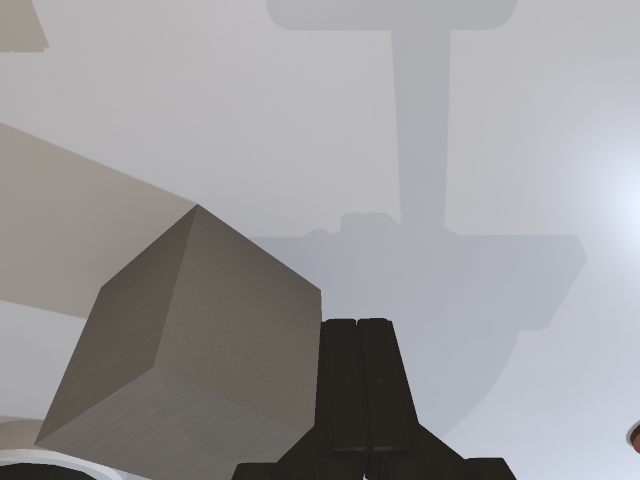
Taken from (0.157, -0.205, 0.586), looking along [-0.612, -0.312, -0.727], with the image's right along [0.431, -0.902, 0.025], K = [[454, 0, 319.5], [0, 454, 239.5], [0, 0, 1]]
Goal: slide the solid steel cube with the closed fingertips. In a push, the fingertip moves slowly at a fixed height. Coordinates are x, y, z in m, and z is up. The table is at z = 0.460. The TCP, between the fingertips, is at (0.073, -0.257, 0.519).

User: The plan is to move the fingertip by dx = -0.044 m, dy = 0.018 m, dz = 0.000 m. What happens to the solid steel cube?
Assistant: It slides along with almost no turn.
